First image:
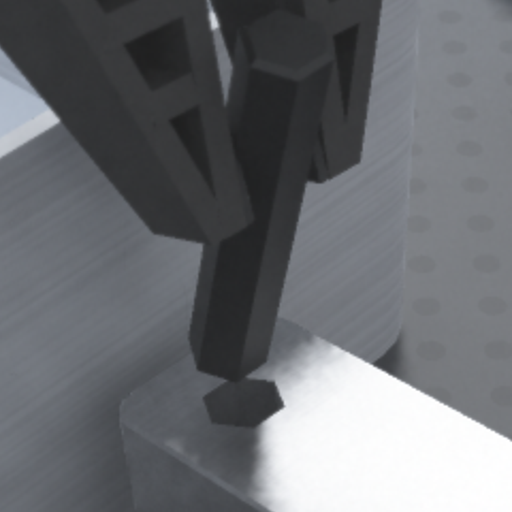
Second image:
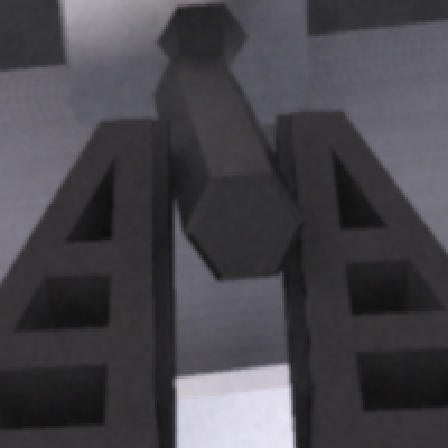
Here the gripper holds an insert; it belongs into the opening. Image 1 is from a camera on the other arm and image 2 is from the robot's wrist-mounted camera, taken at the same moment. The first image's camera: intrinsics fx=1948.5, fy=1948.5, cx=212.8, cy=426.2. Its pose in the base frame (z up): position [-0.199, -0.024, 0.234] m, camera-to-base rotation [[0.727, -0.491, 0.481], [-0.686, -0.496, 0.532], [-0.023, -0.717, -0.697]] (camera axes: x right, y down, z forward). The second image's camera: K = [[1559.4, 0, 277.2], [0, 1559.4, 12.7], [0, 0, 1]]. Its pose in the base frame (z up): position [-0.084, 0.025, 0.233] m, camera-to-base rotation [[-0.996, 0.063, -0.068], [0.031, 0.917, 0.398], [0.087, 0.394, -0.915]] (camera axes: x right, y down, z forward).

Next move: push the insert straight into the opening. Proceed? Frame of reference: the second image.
No. Tilt the insert's tail end 3° left and 20° away from the camera, pivoting on its leading end. Shift the insert 1.1 mm right and 3.1 mm towards the camera. Then push it straight in.
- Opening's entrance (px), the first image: (243, 402)
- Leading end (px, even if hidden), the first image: (226, 353)
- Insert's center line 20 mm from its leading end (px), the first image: (248, 242)
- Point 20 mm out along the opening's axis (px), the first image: (227, 258)
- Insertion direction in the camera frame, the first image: [0.10, 0.77, 0.64]
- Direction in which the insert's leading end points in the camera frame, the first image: [-0.11, 0.55, 0.83]
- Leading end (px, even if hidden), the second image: (196, 89)
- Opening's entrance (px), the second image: (202, 39)
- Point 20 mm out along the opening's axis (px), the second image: (212, 144)
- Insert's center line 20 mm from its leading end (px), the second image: (212, 134)
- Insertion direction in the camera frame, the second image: [-0.09, -0.49, 0.87]
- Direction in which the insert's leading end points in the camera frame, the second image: [-0.12, -0.16, 0.98]
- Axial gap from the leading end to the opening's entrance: 4.9 mm
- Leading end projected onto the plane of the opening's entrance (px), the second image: (194, 65)
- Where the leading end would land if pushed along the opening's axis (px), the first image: (230, 386)
